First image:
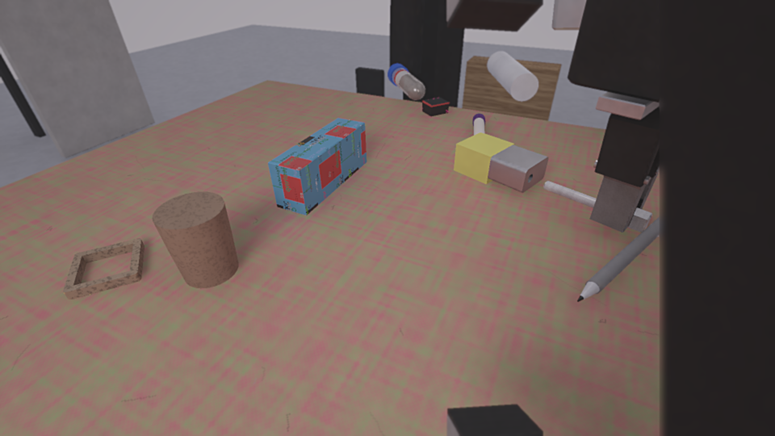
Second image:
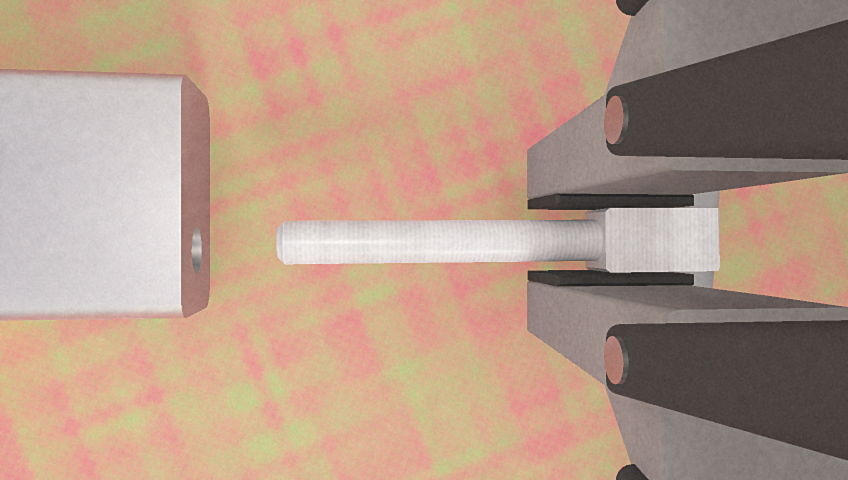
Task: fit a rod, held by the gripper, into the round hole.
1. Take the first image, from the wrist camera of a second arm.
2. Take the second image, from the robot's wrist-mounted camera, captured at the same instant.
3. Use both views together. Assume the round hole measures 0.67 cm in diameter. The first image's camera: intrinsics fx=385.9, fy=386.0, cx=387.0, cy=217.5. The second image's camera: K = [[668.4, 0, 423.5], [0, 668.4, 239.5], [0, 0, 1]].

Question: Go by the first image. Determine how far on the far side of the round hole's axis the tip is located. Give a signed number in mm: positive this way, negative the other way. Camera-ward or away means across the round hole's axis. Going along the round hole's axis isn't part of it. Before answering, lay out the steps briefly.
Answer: The first image: tip at (545, 184), round hole at (530, 178)
The second image: tip at (277, 242), round hole at (196, 250)
Let g be the gap along the axis, d the offset away from the first image's camera, and s the offset downward in the first image
s ≈ 0.5 mm
In the first image it looks 11.0 mm out along the axis: 0.93 g + 0.36 d = 11.0
In the second image it looks -1.1 mm across the axis (down is positive): -0.87 d + 0.49 s = -1.1
Solving: g = 11.2 mm, d = 1.5 mm
Final answer: 1.5
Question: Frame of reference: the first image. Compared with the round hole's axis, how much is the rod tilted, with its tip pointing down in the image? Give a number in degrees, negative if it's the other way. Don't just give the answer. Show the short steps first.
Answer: Tip at (545, 184)
50 mm back along its center line: (619, 212)
If it were straight, that would be at (619, 213)
The difference has a component of 1.0 px up in the image
At about 1.64 px/mm, that's 1.0 / 1.64 = 0.6 mm
Its rear end leans asin(0.6 / 50) = 1° that way, so its tip points down in the image
Final answer: 1
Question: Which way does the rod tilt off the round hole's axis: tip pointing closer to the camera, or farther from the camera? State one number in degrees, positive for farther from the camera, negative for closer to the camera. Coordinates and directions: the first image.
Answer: 0
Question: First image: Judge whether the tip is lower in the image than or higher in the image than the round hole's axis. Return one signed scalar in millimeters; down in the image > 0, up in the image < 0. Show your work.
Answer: Tip at (545, 184), round hole at (530, 178)
Gap along the axis ≈ 11.2 mm
Pushed straight in, it lands at (530, 179)
Its miss has a component of 0.7 px down in the image
Scale that way ≈ 1.42 px/mm
Offset = 0.7 / 1.42 = 0.5 mm
Final answer: 0.5
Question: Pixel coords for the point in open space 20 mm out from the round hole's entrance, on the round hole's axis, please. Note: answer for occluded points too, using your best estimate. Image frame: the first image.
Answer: (556, 188)
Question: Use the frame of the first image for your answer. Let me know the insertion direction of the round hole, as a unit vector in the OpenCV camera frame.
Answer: [-0.69, -0.41, 0.60]
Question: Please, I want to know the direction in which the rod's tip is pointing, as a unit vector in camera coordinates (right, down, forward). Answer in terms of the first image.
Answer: [-0.69, -0.40, 0.60]
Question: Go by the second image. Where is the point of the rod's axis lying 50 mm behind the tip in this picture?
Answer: (607, 240)
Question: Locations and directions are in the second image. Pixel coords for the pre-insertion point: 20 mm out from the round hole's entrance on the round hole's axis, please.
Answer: (338, 250)
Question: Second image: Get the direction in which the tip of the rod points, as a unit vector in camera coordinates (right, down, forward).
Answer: [-0.99, 0.01, -0.12]
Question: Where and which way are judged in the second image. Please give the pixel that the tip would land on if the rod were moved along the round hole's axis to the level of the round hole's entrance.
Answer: (198, 242)
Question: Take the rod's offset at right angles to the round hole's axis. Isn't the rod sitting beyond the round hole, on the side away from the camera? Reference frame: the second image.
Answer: Yes
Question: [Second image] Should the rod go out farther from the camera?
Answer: No
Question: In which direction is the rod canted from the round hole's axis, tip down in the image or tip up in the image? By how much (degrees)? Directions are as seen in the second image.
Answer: 0°
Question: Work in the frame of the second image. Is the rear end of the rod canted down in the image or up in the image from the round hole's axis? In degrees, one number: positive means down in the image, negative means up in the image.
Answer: 0
